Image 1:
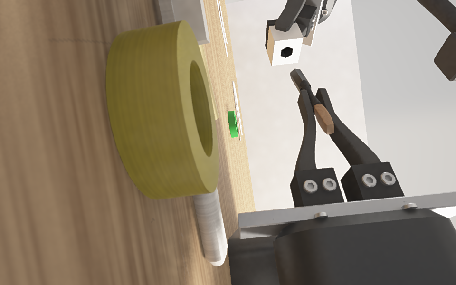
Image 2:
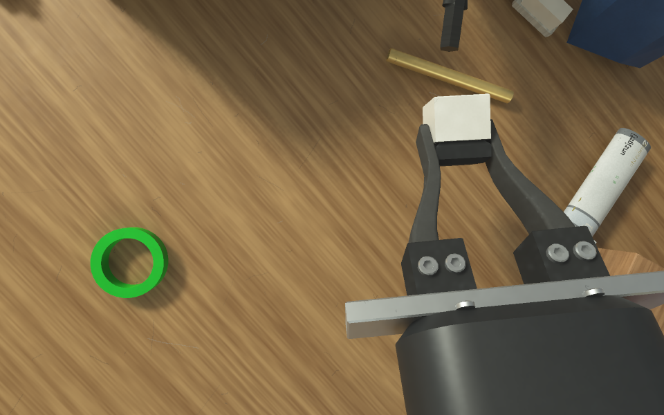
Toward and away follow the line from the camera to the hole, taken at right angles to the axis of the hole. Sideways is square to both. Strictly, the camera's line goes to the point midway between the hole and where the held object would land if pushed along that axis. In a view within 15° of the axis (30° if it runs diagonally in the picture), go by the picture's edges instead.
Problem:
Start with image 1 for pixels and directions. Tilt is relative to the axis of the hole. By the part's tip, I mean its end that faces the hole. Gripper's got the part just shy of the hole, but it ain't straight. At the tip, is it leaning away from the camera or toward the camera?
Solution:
Away

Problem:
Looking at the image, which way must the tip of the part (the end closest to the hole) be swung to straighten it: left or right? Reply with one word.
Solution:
right

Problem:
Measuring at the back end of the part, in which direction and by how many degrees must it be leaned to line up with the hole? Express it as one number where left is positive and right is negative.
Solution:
+7°

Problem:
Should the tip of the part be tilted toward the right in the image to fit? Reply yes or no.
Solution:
yes

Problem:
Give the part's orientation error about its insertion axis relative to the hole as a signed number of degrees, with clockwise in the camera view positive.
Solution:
-14°

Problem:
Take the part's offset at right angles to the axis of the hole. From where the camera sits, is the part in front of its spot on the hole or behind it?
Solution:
behind
